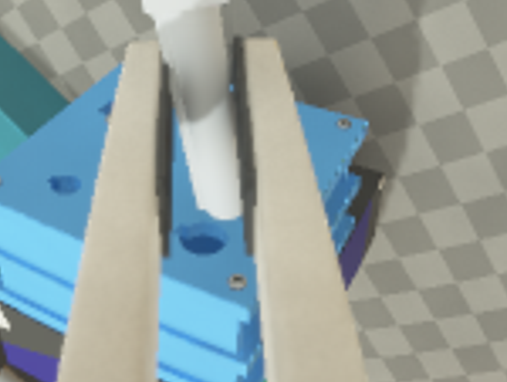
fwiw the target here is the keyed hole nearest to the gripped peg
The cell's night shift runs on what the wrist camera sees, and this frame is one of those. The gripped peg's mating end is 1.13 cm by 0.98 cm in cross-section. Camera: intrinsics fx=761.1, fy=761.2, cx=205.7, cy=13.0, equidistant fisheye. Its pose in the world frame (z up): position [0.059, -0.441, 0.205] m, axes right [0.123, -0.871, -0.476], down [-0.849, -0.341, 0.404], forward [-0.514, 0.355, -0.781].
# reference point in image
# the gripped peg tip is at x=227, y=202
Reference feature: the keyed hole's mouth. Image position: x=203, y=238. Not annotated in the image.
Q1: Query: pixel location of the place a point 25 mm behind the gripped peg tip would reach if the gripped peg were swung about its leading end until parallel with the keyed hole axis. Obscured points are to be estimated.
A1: x=228, y=110
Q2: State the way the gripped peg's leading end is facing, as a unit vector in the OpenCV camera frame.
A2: [0.14, 0.79, 0.60]
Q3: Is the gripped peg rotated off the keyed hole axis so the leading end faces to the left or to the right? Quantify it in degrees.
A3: 7 deg right
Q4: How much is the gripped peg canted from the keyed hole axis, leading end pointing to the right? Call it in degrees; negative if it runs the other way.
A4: 7
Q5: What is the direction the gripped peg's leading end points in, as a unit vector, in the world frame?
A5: [-0.96, -0.17, -0.22]
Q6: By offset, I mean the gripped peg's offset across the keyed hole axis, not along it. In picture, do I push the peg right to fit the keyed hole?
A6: No
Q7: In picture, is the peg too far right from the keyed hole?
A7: Yes
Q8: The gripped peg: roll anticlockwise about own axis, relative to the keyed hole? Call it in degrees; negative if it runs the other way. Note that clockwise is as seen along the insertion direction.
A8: 29
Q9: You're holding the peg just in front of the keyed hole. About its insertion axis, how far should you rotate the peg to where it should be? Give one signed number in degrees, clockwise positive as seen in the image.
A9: +29°
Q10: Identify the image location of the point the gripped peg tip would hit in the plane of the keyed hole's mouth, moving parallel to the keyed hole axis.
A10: x=227, y=237
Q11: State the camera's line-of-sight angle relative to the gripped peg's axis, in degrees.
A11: 39
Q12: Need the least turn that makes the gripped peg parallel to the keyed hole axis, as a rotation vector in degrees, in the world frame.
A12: [-2, 13, -2]
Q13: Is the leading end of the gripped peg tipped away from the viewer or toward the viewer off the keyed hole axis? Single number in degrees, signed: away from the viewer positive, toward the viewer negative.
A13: 10
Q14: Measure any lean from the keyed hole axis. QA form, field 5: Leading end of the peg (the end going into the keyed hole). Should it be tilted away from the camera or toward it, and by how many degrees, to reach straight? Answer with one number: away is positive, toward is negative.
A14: -10°
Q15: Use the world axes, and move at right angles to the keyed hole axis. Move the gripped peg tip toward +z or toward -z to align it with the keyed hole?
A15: +z
